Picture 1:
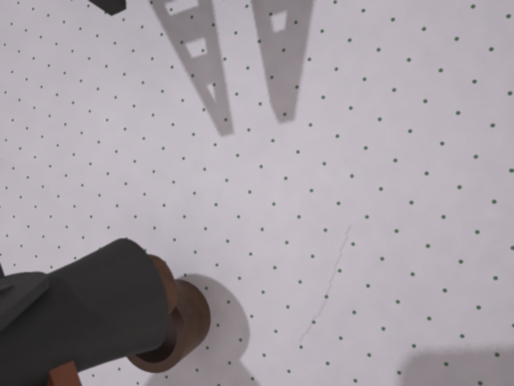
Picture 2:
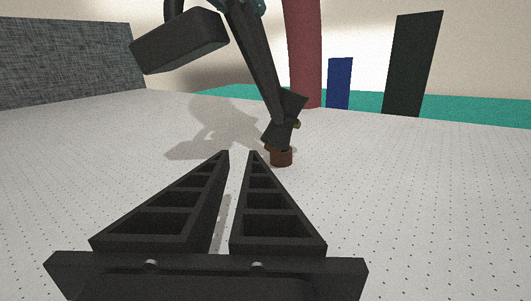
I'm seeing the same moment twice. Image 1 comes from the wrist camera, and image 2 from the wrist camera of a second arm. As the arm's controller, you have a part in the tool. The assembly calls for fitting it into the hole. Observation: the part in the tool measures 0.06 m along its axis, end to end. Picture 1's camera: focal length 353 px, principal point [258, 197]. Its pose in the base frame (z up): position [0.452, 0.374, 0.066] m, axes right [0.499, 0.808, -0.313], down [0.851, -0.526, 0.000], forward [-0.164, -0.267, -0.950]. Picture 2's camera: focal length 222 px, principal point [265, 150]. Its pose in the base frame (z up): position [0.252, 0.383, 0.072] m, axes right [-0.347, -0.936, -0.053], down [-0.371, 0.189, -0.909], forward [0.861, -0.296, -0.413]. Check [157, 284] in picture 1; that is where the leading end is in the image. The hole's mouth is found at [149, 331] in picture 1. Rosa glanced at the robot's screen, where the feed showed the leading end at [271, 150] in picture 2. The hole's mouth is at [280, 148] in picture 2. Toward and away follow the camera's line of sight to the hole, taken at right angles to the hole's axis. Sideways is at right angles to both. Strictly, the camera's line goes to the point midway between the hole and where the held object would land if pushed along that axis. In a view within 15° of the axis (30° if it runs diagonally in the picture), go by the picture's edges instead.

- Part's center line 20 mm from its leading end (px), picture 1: [87, 312]
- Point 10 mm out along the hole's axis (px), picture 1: [128, 345]
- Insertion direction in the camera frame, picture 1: [0.31, 0.00, 0.95]
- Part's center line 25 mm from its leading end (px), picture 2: [280, 127]
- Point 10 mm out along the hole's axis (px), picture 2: [280, 140]
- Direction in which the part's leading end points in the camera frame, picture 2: [-0.33, 0.89, 0.32]
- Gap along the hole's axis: 5.6 mm
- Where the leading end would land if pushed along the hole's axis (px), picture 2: [272, 155]
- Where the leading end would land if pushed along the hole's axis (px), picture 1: [168, 279]
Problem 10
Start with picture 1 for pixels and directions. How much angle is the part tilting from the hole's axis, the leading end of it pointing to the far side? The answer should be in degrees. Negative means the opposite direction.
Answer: -23
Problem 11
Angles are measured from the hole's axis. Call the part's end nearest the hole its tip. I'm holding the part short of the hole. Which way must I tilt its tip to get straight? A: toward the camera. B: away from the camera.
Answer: B
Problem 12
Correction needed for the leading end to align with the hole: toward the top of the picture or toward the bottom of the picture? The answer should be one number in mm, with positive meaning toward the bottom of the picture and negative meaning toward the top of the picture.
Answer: 11.3
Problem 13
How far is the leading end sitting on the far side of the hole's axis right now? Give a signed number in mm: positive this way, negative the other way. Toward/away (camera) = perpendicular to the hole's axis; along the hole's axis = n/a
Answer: -13.4
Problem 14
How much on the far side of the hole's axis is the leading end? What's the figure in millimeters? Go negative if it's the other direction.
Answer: -13.4
